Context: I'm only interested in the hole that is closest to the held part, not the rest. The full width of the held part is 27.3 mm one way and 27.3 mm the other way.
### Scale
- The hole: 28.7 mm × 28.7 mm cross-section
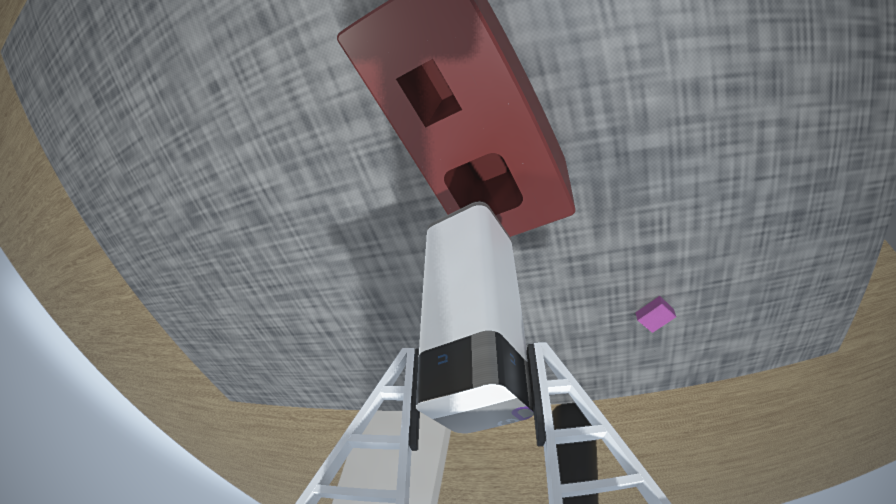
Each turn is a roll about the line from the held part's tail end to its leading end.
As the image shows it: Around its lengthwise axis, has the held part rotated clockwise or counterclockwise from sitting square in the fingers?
counterclockwise
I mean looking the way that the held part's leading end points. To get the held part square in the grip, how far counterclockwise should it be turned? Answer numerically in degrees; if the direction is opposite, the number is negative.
-28
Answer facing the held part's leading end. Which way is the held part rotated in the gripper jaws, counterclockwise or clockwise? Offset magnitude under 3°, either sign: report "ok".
clockwise
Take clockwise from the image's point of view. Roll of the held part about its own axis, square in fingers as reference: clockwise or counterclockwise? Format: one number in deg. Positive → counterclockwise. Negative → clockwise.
28
